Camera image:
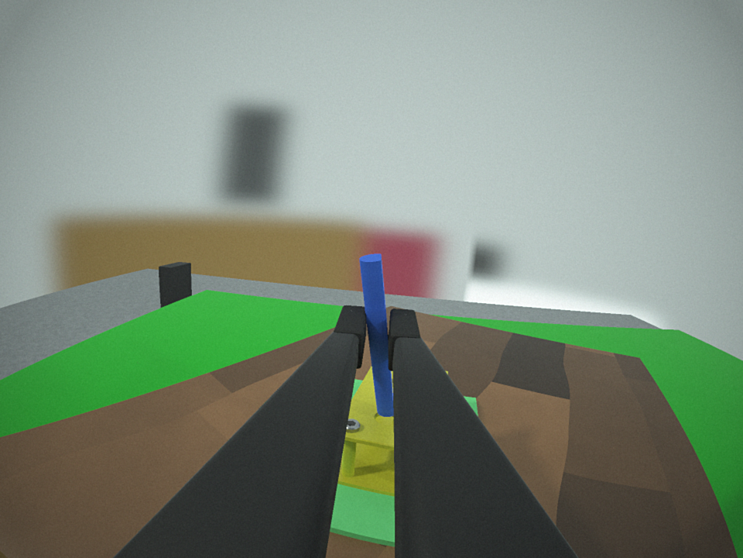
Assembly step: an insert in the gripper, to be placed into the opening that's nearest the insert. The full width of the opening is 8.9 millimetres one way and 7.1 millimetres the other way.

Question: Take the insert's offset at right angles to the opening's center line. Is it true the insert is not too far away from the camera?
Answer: No
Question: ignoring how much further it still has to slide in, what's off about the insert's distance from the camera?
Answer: it's too far
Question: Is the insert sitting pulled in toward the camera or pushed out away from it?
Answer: Pushed out away from the camera, 2 mm.
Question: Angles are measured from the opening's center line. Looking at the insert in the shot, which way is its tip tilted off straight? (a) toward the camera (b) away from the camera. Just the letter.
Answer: b
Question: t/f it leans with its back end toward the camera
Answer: true
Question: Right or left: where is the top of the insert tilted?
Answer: left
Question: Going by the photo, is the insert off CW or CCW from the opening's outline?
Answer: It's off 11.3° CCW.
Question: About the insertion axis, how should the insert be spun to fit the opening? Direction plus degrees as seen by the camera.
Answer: CW 11.3°
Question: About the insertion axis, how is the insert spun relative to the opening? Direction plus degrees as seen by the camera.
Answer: CCW 11.3°
